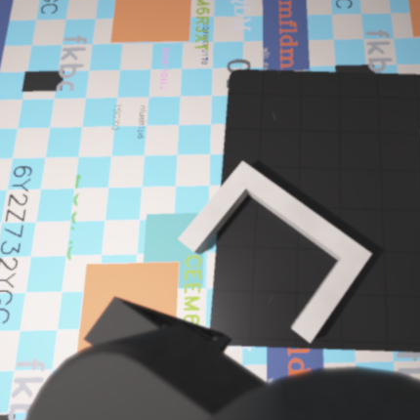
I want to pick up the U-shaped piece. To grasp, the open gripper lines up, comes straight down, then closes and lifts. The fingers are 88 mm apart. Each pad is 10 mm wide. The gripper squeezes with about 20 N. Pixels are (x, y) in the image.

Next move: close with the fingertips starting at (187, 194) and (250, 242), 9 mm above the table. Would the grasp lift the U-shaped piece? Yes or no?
Yes
